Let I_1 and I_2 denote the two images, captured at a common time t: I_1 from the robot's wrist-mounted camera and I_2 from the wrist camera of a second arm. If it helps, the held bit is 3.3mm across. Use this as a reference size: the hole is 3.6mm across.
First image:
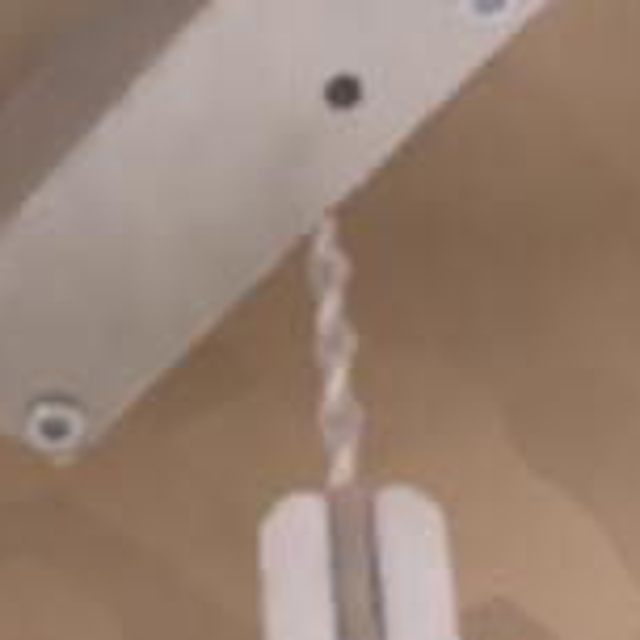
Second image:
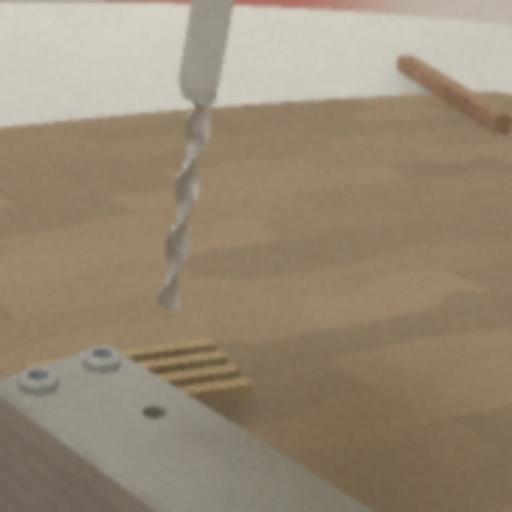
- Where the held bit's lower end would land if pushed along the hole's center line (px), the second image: (158, 423)
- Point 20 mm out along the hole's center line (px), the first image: (368, 227)
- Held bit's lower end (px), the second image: (167, 305)
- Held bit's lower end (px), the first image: (327, 230)
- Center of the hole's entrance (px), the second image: (153, 411)
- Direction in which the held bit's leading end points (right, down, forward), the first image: [-0.02, -0.71, 0.70]
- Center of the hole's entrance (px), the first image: (343, 94)
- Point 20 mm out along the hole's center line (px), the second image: (162, 284)
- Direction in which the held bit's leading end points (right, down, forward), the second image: [-0.15, 0.81, 0.57]

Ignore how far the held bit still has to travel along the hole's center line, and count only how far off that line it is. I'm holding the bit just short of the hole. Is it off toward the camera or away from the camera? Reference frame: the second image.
It's off toward the camera.

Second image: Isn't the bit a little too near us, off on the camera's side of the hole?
Yes
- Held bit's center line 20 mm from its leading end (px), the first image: (341, 406)
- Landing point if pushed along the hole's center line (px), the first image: (306, 107)

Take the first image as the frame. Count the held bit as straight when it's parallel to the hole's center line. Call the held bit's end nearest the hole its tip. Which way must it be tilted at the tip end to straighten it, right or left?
left

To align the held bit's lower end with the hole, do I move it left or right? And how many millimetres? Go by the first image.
3 mm right

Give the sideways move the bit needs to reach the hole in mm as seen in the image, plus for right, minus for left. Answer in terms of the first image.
+3 mm
